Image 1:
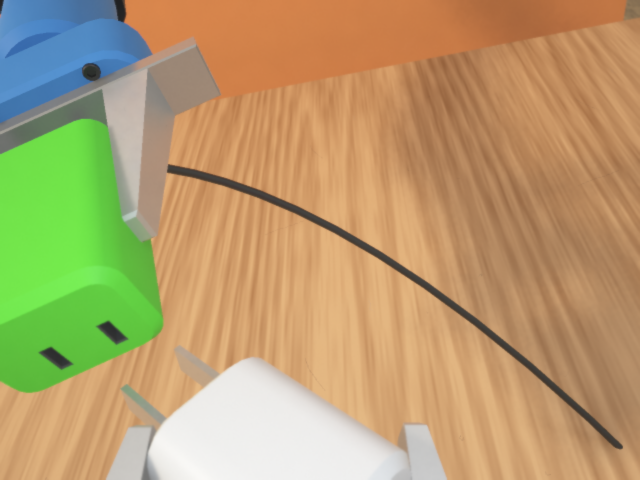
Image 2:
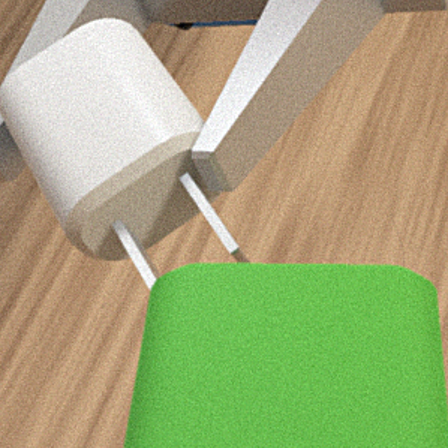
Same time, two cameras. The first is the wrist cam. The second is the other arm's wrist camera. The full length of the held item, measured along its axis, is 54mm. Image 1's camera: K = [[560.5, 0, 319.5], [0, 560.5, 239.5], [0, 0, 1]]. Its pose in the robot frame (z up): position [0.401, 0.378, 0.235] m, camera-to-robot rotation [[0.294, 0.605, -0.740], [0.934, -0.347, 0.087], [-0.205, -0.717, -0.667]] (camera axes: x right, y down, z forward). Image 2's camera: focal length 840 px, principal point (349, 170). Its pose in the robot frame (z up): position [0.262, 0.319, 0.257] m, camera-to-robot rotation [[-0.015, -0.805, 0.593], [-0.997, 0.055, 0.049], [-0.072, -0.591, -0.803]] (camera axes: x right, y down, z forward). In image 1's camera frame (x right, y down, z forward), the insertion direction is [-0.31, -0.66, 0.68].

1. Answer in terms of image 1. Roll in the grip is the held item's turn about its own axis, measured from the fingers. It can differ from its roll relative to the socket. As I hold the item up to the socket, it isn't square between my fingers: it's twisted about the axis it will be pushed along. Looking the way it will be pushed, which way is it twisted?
Counterclockwise
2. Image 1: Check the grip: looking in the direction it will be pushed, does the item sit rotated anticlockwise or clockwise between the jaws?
It sits rotated anticlockwise between the jaws.
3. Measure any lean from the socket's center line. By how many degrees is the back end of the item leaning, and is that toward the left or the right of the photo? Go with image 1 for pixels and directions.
28°, toward the right.
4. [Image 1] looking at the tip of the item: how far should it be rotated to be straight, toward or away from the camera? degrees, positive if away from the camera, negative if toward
-17°
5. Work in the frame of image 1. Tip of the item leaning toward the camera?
No
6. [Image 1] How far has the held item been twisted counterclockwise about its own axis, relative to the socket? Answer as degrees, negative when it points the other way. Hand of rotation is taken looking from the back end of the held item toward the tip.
-17
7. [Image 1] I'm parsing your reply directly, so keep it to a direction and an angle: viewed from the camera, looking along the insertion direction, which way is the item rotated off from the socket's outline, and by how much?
clockwise 17°
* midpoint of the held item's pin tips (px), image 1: (153, 375)
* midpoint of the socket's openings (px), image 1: (84, 345)
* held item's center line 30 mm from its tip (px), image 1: (255, 457)
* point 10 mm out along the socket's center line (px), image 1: (85, 386)
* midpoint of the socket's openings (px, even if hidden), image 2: (279, 324)
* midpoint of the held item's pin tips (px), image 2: (207, 285)
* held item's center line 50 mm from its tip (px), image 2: (81, 87)
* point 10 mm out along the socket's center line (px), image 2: (282, 264)
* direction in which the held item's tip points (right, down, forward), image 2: [0.55, 0.65, -0.53]
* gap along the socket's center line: 10 mm
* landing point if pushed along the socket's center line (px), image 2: (200, 345)
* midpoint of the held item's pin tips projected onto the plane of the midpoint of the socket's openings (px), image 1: (148, 336)
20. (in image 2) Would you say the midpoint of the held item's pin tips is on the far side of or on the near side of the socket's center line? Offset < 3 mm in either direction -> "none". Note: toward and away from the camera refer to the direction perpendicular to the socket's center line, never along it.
far side
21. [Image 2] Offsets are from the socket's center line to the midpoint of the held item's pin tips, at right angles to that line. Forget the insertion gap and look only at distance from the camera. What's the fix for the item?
Move it toward the camera.
